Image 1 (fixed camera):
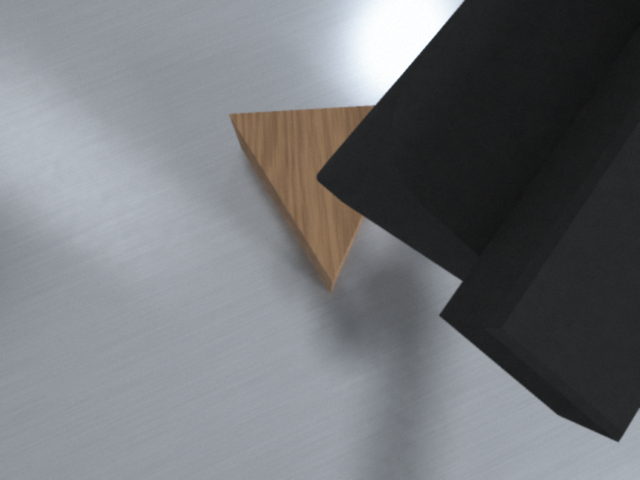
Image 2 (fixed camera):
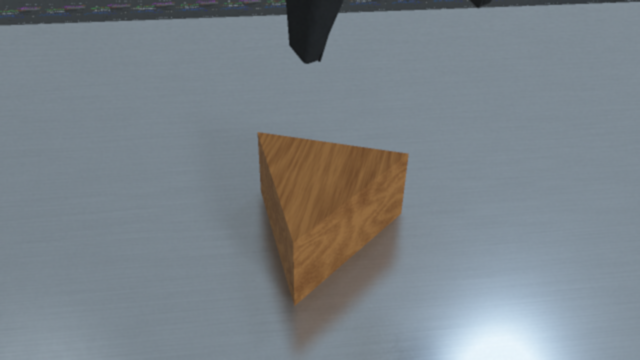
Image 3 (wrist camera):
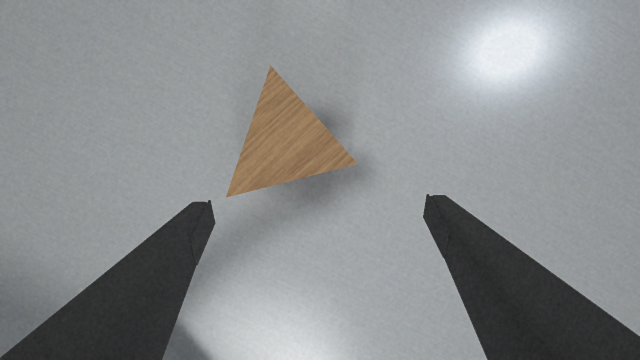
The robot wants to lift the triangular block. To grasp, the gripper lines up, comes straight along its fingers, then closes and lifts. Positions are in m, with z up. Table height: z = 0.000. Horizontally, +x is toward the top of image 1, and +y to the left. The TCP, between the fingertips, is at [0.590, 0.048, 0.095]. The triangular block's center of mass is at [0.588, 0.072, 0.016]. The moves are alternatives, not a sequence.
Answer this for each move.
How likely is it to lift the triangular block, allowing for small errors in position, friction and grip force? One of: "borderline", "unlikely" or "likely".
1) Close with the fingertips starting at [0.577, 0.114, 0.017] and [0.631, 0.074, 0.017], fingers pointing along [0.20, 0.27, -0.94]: borderline
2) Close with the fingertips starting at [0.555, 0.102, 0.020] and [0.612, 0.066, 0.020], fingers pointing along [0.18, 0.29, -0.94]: unlikely
